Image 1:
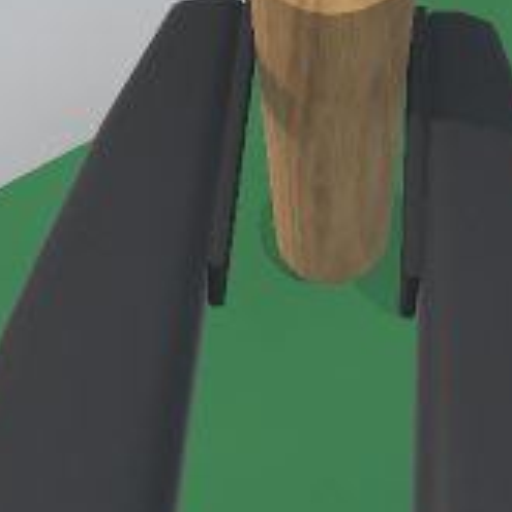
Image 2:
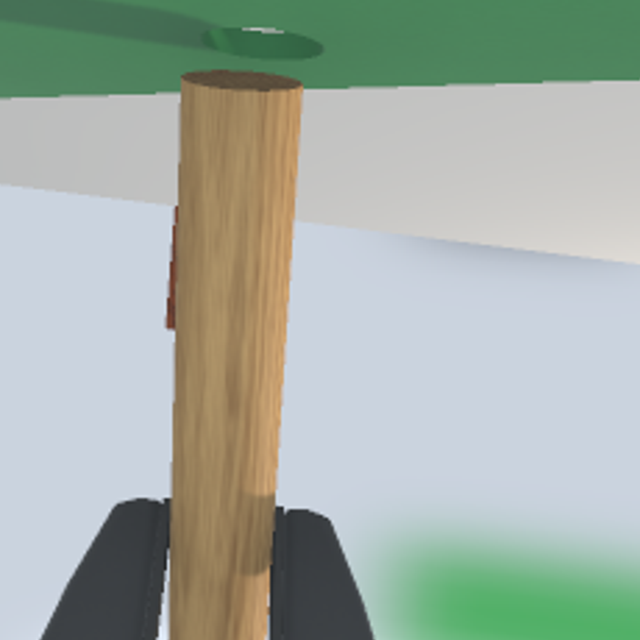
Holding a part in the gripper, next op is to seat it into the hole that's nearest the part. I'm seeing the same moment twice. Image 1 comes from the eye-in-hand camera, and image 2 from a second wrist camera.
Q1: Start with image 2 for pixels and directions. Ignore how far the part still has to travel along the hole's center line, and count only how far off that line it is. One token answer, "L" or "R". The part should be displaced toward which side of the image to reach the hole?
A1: R

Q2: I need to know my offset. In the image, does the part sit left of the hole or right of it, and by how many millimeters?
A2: Left of it, 2 mm

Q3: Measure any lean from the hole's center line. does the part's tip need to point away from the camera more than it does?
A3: yes

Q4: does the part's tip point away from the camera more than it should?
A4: no

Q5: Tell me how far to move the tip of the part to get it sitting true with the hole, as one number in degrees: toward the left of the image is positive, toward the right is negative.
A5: -2°

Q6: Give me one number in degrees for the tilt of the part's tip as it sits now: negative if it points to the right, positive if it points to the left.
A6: +2°
